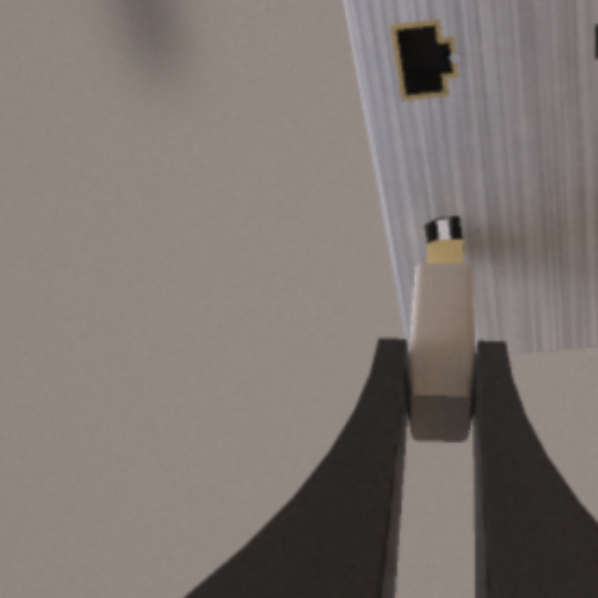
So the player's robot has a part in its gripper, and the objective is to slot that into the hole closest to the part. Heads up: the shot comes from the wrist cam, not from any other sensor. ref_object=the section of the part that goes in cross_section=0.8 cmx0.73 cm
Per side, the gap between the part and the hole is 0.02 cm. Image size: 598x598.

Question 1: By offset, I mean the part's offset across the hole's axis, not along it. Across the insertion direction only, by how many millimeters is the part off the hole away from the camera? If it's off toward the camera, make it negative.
+3 mm
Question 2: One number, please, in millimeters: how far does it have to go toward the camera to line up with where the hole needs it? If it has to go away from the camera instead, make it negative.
+3 mm
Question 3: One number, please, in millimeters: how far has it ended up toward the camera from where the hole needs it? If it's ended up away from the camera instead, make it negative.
-3 mm
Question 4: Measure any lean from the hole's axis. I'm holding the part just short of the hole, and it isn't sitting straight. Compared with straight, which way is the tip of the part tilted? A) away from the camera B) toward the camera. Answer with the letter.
B
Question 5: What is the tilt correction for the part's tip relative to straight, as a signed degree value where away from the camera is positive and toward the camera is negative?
+3°
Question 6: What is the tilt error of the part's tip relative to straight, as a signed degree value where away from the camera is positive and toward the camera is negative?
-3°
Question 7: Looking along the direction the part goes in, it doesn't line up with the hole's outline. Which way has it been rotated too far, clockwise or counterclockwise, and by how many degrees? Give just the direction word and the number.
clockwise 8
